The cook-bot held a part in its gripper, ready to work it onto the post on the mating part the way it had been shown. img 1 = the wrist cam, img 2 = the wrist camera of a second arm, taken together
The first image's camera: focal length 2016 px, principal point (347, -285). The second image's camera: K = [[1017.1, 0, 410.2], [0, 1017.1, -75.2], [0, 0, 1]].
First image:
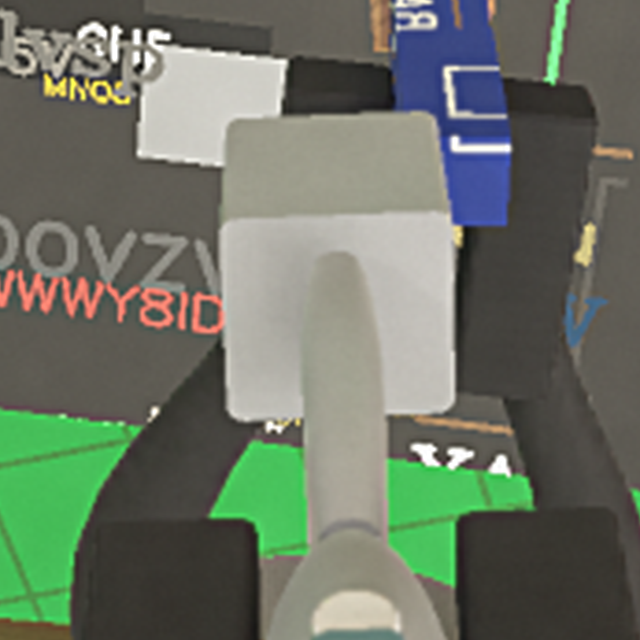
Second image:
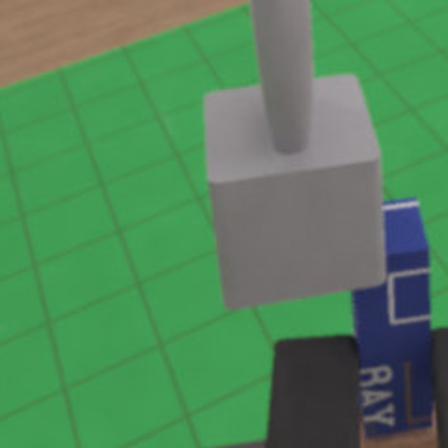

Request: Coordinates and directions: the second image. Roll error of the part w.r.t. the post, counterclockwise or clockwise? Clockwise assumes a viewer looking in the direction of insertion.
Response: counterclockwise
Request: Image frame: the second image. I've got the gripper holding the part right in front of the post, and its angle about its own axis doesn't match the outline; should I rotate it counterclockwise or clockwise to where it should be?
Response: Rotate it 2° clockwise.
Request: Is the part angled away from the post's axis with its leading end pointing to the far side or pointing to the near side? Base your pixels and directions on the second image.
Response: near side
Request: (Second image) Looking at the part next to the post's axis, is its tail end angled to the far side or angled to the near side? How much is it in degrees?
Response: far side, 5 degrees
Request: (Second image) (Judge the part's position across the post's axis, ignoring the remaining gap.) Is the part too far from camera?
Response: No
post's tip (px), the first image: (456, 181)
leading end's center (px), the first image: (333, 207)
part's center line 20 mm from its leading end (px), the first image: (340, 347)
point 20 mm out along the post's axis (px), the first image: (475, 335)
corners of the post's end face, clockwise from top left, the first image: (406, 136), (511, 136), (506, 225), (402, 225)
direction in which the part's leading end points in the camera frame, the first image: [-0.03, -0.28, 0.96]
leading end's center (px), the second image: (298, 246)
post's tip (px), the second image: (385, 227)
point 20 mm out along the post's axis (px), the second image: (379, 86)
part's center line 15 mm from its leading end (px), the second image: (288, 133)
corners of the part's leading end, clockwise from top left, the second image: (217, 210), (361, 188), (388, 286), (223, 314)
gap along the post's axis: 1 mm
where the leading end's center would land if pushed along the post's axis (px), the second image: (299, 252)
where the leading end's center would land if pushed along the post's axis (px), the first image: (333, 201)
